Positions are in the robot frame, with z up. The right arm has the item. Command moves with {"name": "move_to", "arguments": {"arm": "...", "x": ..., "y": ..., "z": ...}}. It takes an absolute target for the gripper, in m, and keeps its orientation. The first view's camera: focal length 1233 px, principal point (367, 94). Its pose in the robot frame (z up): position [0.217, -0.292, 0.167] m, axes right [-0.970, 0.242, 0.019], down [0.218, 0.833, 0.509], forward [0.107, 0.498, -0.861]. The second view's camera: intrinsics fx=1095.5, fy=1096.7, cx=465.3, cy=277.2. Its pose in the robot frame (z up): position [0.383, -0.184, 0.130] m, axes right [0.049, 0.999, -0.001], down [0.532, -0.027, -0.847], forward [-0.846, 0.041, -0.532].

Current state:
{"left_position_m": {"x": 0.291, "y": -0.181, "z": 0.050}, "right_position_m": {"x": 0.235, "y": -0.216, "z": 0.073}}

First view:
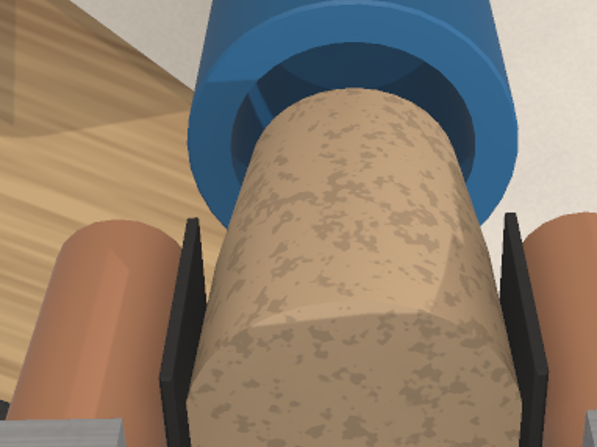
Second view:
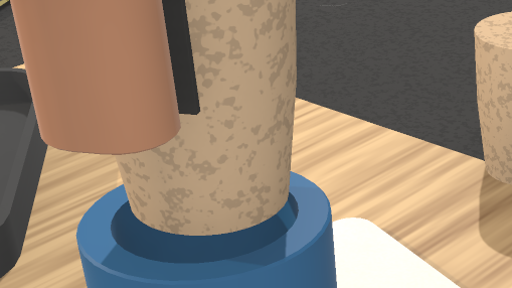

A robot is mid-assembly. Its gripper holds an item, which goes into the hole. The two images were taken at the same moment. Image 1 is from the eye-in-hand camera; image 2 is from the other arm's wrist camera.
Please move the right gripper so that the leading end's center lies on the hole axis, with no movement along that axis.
{"name": "move_to", "arguments": {"arm": "right", "x": 0.235, "y": -0.217, "z": 0.073}}

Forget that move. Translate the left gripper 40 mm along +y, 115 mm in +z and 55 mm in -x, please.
{"name": "move_to", "arguments": {"arm": "left", "x": 0.236, "y": -0.141, "z": 0.165}}
